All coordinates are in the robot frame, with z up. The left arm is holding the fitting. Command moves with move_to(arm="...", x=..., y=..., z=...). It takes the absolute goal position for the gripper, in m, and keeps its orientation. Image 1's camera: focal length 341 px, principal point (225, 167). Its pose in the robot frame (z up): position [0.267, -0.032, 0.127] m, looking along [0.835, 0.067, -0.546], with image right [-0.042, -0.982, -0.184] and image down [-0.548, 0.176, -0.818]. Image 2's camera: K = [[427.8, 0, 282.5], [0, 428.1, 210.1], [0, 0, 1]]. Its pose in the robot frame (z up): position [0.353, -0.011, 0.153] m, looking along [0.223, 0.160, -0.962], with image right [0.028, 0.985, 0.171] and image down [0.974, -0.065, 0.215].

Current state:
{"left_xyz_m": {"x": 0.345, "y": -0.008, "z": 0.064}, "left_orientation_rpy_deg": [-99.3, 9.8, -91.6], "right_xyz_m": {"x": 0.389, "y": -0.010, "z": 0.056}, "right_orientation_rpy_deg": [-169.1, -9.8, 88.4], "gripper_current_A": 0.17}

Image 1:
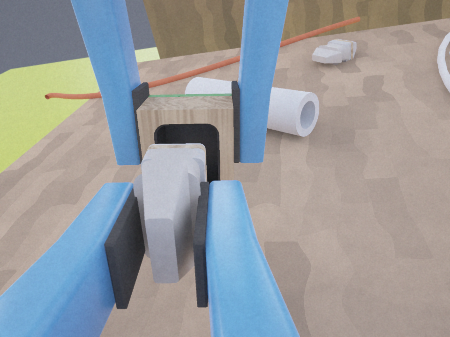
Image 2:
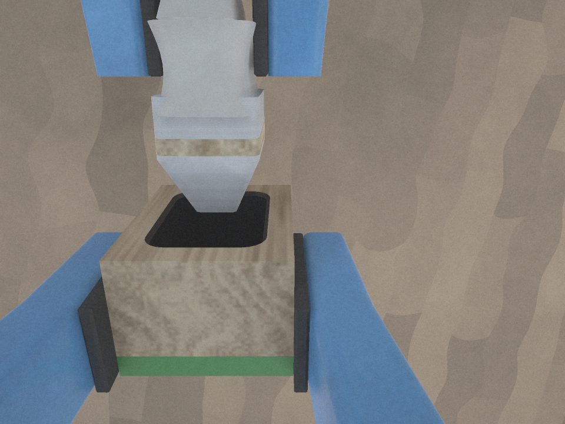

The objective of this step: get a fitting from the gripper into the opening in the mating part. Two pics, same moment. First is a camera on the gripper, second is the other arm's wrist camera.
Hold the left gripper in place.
move_to(arm="left", x=0.345, y=-0.008, z=0.064)
